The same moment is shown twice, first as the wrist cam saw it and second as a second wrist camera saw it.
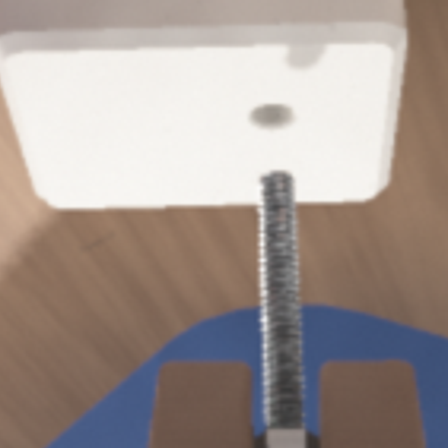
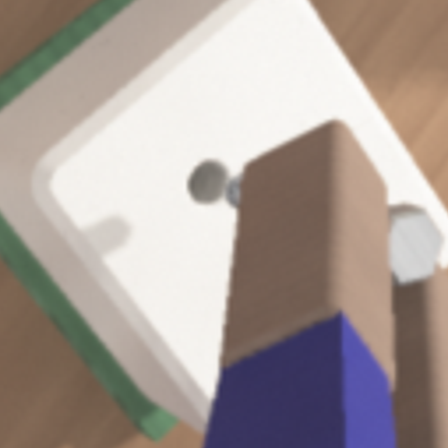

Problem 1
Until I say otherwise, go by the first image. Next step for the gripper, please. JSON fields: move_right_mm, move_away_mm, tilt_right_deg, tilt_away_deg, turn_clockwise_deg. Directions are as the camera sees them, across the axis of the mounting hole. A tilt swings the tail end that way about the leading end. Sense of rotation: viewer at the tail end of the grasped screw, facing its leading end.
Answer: {"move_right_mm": -0.2, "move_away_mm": -0.2, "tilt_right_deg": 0, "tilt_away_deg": 0, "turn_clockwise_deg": 0}
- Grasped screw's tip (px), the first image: (276, 177)
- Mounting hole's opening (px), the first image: (272, 117)
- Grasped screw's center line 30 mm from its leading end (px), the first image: (285, 441)
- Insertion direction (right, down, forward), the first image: [-0.02, -0.89, 0.46]
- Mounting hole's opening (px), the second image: (208, 183)
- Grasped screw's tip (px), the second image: (240, 191)
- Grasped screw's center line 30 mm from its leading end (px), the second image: (391, 240)
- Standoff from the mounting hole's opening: 7.6 mm
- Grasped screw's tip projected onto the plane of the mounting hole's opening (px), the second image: (208, 181)
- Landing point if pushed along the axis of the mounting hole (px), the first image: (275, 117)
